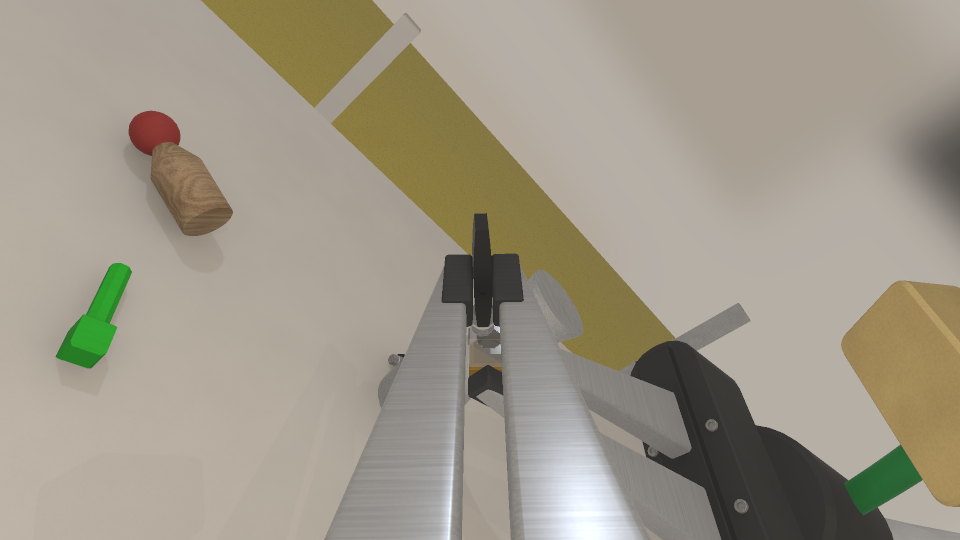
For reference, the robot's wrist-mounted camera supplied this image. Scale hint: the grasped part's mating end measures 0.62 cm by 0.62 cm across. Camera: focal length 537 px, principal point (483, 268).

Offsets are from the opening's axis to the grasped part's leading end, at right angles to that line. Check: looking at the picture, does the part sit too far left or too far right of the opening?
Too far left

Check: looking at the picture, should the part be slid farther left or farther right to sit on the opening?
Farther right

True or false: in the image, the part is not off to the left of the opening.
False

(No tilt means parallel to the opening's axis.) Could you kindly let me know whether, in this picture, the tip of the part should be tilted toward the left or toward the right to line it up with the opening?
The tip should be tilted toward the left.

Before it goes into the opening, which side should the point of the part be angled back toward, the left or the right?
It should be angled back toward the left.

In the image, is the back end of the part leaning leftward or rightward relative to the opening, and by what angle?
Leftward, 2°

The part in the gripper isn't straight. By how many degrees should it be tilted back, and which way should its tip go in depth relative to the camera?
8°, tip away from the camera
